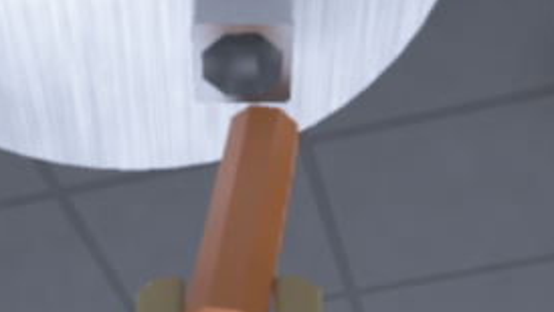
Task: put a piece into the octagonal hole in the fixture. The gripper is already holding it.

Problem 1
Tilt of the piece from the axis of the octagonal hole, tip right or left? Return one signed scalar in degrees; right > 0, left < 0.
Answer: 10

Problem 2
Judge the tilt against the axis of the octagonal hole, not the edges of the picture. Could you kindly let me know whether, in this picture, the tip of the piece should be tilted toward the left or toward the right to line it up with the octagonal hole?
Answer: The tip should be tilted toward the left.
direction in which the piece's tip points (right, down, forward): [0.13, -0.76, 0.64]

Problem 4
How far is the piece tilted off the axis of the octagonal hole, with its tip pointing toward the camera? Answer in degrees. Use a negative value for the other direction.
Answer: -1

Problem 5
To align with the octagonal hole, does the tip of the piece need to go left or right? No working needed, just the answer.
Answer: left

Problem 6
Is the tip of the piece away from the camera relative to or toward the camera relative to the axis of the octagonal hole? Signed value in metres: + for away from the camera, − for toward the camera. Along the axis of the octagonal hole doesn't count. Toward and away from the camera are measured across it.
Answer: 0.0101

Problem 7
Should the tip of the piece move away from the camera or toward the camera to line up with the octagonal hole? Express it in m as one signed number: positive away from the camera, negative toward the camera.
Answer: -0.0101
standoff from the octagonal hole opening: 0.0029 m
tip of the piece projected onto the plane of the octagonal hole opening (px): [263, 117]
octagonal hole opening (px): [242, 65]
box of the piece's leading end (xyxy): [231, 104, 298, 156]
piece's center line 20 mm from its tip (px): [244, 231]
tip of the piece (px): [264, 130]
